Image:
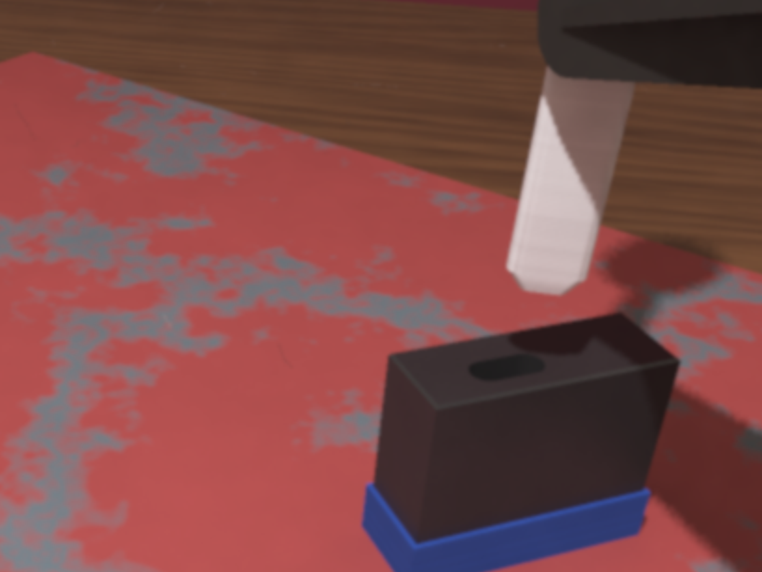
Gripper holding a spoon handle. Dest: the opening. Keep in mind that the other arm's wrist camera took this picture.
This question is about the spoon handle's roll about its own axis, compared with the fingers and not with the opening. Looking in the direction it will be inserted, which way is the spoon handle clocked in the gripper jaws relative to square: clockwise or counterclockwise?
Clockwise
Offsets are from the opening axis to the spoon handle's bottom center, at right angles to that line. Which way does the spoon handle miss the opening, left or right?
right
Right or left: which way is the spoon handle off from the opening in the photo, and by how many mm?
Right, 4.1 mm
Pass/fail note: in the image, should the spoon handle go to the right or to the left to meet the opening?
To the left
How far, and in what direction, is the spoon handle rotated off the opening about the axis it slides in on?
30.5 degrees clockwise
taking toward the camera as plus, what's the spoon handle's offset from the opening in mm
+2.6 mm
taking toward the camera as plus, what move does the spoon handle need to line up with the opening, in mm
-2.6 mm
